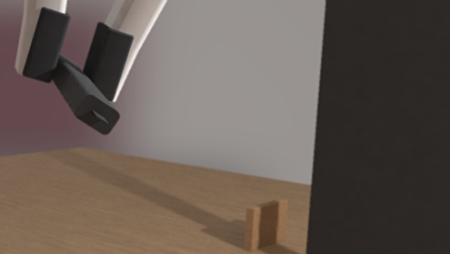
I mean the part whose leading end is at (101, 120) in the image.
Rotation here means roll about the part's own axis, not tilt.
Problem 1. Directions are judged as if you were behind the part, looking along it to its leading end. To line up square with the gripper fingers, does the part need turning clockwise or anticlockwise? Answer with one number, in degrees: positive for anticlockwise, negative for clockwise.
-17.1
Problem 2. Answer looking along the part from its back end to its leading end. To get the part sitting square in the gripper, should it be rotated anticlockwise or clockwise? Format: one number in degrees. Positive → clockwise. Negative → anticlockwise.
+17.1
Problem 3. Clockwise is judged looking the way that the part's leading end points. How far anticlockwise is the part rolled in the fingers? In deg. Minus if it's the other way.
+17.1
